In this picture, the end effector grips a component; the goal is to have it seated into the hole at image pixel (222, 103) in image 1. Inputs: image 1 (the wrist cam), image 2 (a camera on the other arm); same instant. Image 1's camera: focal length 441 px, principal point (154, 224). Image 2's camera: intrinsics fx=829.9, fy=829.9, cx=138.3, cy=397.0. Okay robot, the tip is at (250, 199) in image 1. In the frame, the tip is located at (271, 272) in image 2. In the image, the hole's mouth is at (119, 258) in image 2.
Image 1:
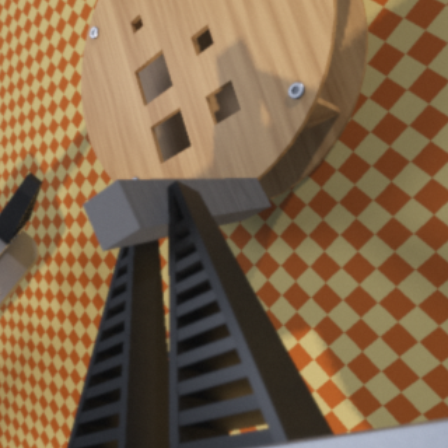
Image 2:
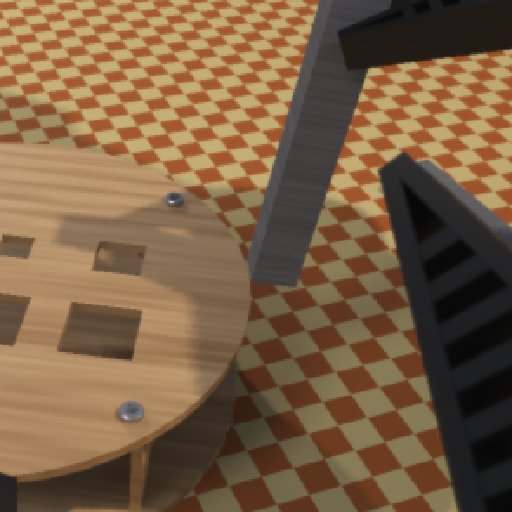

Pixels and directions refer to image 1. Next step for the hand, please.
Swing the component's back end 9° away from the camera, pivoting on its tip. Twist it 7° clockwise, as seen from its back end. Shift the component 37.1 mm up in the image and 24.9 mm away from the camera. Then guide it straight in.
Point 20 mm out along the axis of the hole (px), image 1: (195, 94)
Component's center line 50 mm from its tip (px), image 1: (192, 206)
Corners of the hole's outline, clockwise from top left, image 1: (205, 96), (231, 79), (241, 109), (214, 125)
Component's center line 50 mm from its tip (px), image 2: (322, 105)
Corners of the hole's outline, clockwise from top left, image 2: (99, 240), (146, 245), (139, 276), (91, 270)
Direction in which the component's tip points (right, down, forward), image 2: [-0.15, 0.73, 0.66]
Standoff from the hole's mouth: 1.6 mm
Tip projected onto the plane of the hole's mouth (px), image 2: (270, 276)
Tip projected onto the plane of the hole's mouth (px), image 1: (252, 199)
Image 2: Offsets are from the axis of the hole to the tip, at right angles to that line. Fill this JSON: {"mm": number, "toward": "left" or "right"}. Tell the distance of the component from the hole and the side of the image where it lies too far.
{"mm": 44.6, "toward": "right"}
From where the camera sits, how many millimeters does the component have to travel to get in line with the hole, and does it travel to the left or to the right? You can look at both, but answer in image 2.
44.6 mm, to the left
